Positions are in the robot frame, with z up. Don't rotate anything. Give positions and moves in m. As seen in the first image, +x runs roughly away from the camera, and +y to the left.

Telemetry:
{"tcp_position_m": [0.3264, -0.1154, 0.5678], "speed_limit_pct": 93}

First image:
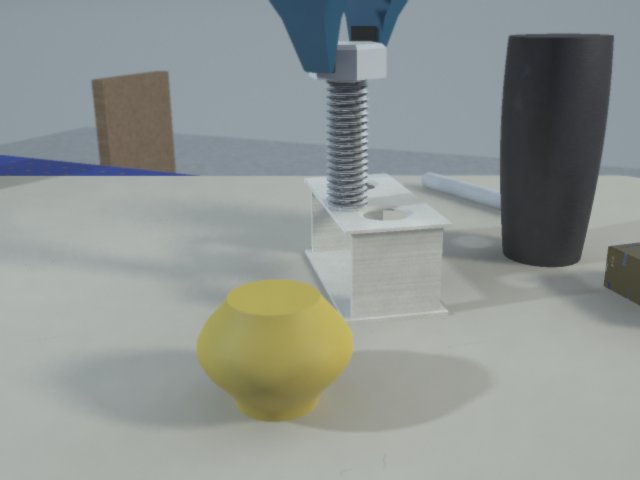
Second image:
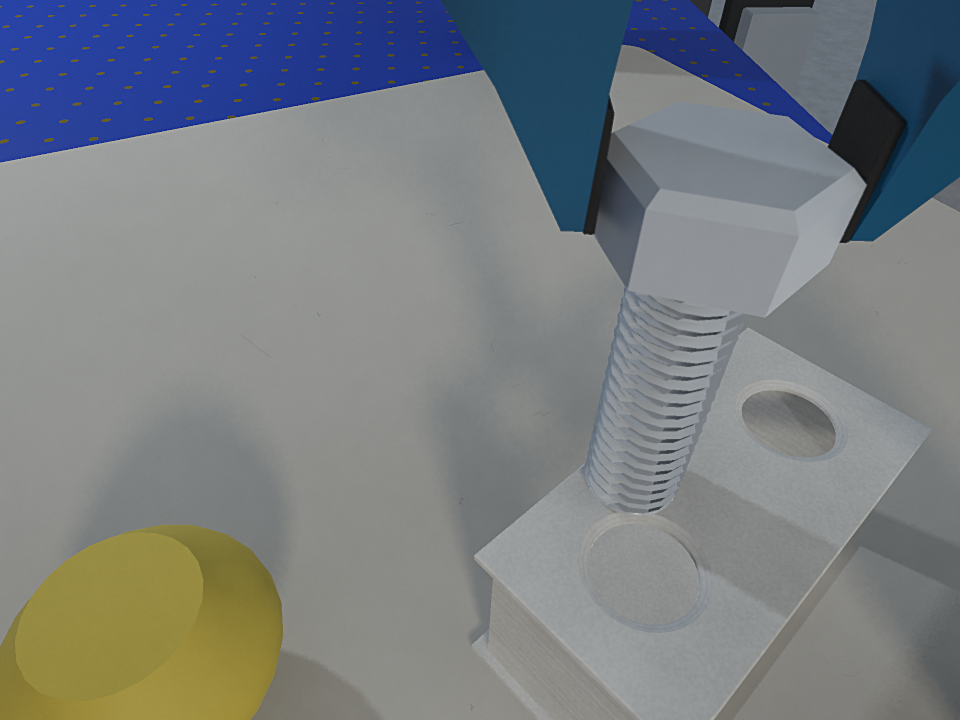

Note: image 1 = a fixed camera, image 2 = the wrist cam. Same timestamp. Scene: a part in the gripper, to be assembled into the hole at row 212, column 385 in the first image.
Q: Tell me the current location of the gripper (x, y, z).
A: [0.3264, -0.1154, 0.5678]

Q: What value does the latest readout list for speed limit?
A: 93%

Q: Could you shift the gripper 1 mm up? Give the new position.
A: [0.3264, -0.1154, 0.5688]
